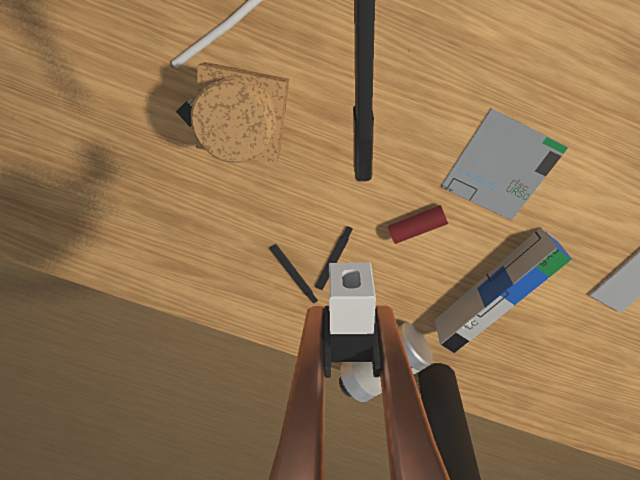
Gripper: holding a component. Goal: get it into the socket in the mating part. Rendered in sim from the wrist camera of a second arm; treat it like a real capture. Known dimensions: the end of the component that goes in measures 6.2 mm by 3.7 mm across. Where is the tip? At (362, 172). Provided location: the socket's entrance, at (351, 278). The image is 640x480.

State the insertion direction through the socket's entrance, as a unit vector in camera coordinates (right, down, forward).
[0.03, 0.81, 0.59]

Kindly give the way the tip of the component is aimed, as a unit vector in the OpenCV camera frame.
[0.07, 0.65, 0.75]

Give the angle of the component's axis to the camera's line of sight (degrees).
50

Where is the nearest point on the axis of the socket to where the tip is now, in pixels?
(352, 181)

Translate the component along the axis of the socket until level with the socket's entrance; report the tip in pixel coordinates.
(359, 268)

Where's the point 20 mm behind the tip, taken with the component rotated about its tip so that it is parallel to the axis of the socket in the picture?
(365, 76)

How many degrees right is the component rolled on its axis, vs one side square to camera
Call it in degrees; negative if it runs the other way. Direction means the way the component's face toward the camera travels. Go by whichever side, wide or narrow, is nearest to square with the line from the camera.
5

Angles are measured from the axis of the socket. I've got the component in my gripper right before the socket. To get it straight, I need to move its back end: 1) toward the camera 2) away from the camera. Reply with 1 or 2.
2

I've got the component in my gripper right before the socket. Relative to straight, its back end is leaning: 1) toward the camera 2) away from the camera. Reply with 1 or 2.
1

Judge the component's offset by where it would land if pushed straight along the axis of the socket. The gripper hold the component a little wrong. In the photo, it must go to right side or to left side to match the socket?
Left side

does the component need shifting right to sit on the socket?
no

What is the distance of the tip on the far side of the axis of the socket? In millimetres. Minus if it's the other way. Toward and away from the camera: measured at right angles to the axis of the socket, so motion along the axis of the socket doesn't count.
4.1

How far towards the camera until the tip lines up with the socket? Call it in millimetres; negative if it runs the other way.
4.1
